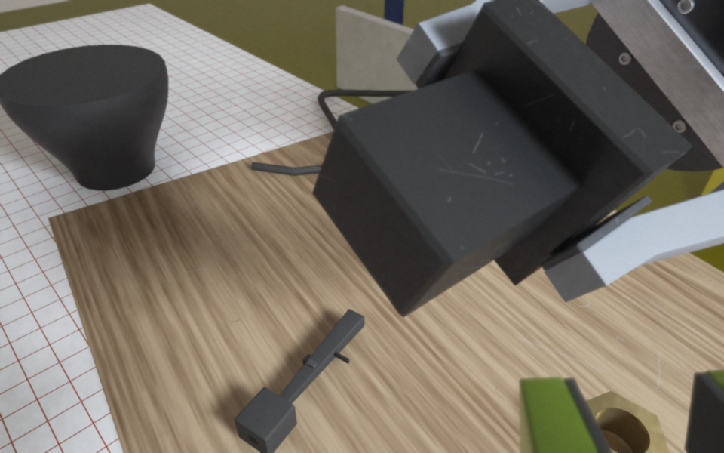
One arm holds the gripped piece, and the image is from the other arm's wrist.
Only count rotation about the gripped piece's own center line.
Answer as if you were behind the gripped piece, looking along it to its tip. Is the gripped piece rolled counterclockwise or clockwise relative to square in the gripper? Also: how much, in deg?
7.8° clockwise
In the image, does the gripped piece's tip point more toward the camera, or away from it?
Toward
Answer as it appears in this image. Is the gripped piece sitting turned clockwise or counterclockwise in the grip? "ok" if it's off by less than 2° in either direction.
Counterclockwise
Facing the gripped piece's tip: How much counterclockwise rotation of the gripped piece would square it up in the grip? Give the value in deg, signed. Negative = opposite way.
-7.8
